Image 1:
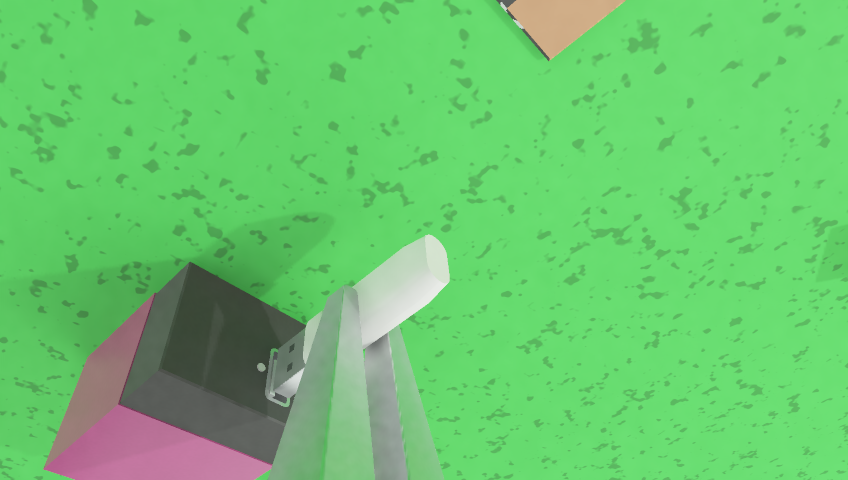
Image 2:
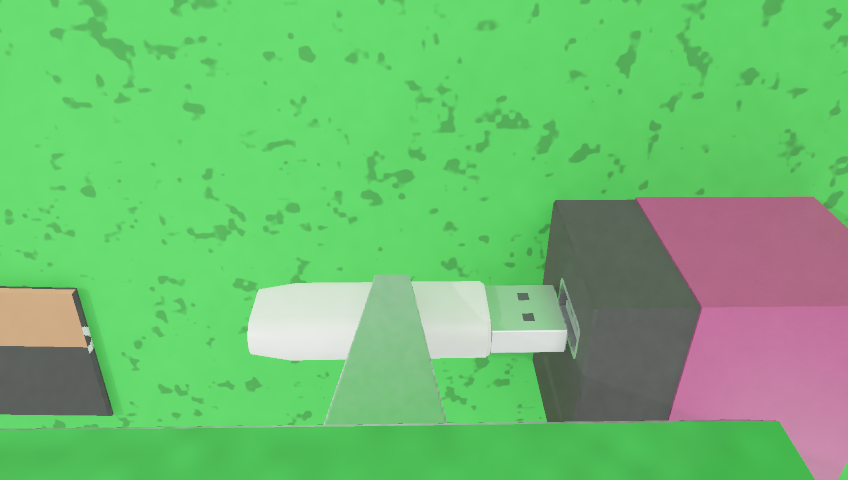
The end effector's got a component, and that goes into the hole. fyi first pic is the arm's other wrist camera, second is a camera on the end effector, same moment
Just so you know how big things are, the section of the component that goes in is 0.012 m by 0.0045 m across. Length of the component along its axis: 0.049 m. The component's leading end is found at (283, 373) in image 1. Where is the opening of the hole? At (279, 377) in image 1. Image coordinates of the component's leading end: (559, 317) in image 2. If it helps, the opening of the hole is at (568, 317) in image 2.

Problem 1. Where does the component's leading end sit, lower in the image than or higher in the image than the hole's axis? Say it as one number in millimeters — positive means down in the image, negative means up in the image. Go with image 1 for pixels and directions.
-0.2
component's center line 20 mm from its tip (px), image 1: (340, 330)
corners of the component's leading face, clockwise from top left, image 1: (277, 348), (293, 356), (288, 399), (272, 391)
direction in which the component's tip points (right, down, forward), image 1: [-0.72, 0.55, 0.43]
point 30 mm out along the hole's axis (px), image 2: (383, 318)
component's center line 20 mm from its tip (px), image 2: (436, 318)
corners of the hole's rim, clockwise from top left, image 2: (562, 281), (578, 330), (574, 355), (558, 305)
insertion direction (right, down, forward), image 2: [1.00, 0.00, 0.03]
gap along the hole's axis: 1.4 mm
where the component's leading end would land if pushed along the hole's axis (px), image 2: (567, 317)
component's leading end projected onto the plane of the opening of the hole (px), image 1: (279, 376)
